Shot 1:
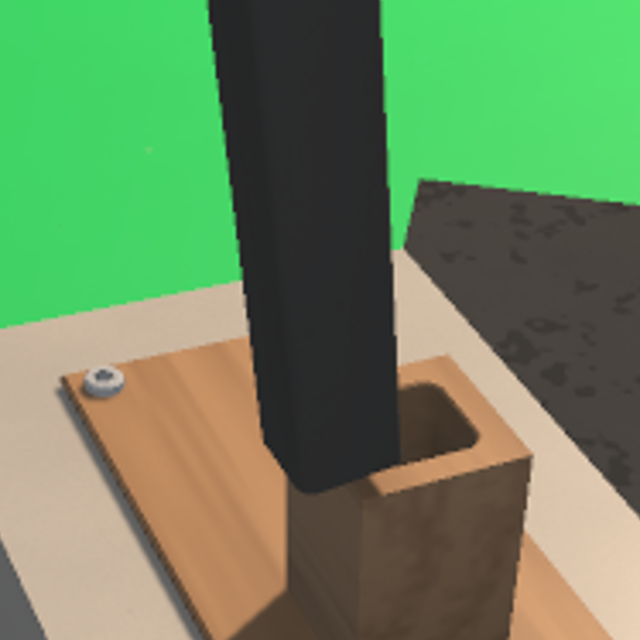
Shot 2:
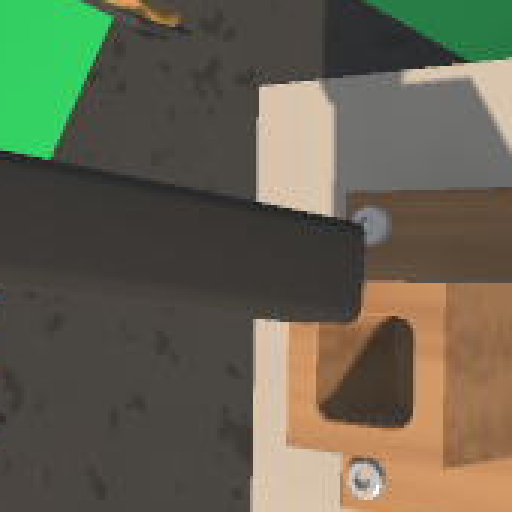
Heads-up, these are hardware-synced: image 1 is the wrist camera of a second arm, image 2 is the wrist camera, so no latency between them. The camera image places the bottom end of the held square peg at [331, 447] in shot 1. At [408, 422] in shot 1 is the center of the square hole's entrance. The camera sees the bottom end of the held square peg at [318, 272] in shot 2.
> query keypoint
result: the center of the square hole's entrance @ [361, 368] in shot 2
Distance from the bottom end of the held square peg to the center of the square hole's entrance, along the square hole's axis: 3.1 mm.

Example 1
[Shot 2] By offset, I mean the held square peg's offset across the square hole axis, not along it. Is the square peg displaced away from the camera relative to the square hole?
Yes
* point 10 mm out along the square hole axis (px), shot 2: [314, 372]
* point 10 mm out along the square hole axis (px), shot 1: [412, 354]
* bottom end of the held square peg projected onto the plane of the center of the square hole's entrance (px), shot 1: [331, 467]
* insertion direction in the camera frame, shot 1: [-0.09, 0.73, 0.68]
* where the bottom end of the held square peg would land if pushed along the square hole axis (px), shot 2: [333, 272]
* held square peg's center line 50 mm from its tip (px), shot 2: [35, 227]
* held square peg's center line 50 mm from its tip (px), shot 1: [296, 39]
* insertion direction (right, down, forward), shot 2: [0.79, 0.00, 0.61]
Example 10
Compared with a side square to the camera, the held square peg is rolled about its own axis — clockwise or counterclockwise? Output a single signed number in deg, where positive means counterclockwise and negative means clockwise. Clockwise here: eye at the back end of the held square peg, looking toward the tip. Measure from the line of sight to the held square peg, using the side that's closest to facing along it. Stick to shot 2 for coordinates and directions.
8
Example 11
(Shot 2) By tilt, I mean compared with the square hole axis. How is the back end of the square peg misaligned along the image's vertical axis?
Tilted up
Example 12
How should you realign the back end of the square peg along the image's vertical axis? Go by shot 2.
Tilt it down
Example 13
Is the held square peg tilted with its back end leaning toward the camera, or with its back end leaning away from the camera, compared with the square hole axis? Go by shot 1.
toward
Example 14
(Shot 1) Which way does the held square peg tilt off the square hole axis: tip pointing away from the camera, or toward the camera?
away
